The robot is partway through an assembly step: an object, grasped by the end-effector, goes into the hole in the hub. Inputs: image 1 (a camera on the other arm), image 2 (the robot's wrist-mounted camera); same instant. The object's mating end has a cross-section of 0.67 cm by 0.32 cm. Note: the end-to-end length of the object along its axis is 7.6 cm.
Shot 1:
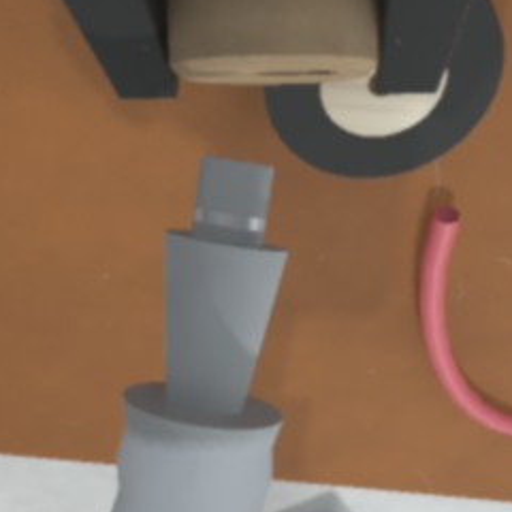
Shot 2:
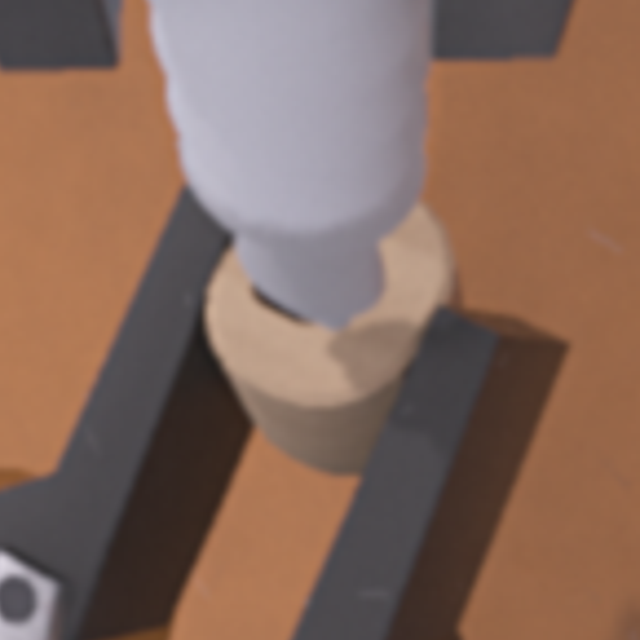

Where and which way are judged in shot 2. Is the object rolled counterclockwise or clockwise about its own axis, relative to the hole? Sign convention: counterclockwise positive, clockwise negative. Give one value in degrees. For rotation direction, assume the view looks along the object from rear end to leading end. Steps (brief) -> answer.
Across its leading end, its midline runs from [276, 282] to [352, 321]
Matched to the hole, that would run from [277, 280] to [351, 322]
So it's rolled about 2° counterclockwise
Final answer: 2

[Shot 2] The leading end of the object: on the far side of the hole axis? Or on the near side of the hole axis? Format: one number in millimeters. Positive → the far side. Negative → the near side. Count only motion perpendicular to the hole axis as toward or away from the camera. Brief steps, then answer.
Shot 2: leading end at [314, 301], hole at [292, 294]
Shot 1: leading end at [237, 160], hole at [296, 73]
Let g be the gap along the axis, d the offset away from shot 2's camera, and s the offset to the right in shot 2
s ≈ 1.4 mm
In shot 2 it looks -1.1 mm out along the axis: 0.5 g + 0.86 d - 0.01 s = -1.1
In shot 1 it looks 7.2 mm out along the axis: 1.0 g + 0.05 d + 0.07 s = 7.2
Solving: g = 7.4 mm, d = -5.6 mm
Final answer: -5.6

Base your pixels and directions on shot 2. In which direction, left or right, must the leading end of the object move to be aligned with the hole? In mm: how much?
1.4 mm left

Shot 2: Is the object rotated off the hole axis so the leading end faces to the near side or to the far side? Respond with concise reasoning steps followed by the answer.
If it were straight, the object would be seen about 30° from end-on
It's seen about 23° from end-on
Its rear end leans 30 - 23 = 7° to the near side, so its leading end points to the far side
Final answer: Far side

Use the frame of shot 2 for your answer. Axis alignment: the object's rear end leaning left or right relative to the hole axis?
Right

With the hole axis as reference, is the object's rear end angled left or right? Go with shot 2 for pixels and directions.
Right

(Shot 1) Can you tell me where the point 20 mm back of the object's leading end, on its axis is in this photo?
[208, 369]

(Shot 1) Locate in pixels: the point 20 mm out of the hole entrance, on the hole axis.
[297, 293]

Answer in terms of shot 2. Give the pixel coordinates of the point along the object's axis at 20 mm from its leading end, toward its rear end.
[304, 178]

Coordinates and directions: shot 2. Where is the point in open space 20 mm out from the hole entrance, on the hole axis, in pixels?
[237, 159]

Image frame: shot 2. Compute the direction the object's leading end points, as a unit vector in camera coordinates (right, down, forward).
[0.07, 0.16, 0.98]

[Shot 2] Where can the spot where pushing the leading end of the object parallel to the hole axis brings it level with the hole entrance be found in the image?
[331, 345]

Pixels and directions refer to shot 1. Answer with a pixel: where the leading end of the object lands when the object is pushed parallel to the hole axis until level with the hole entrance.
[235, 72]
